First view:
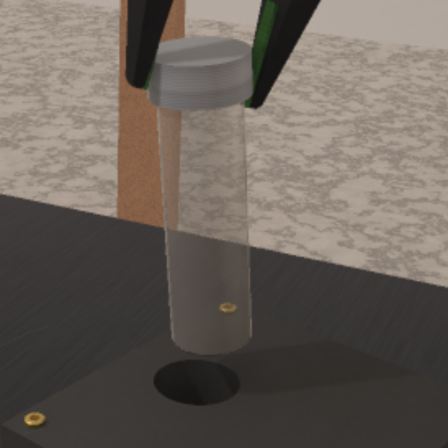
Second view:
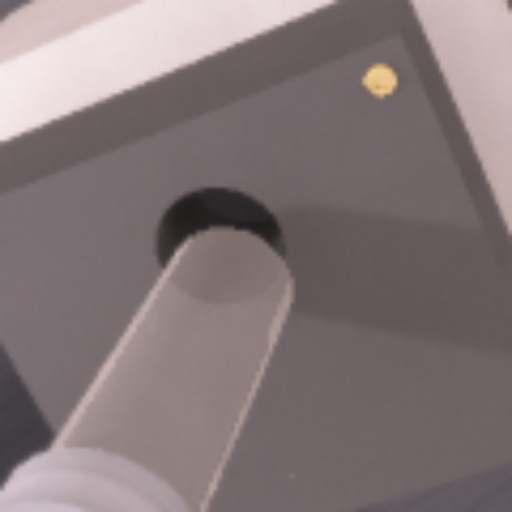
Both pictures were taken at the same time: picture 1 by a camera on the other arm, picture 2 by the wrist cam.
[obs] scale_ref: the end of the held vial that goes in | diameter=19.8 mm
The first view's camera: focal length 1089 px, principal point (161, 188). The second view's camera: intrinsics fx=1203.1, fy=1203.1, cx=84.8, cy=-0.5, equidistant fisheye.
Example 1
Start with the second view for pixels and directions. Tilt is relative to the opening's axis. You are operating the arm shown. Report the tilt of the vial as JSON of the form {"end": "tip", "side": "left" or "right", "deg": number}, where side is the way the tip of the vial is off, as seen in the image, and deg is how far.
{"end": "tip", "side": "right", "deg": 5.3}
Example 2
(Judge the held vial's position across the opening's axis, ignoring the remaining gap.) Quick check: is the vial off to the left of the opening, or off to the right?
It's off to the right.
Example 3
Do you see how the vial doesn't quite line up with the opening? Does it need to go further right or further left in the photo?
It needs to go further left.
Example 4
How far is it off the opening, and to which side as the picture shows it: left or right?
3 mm to the right
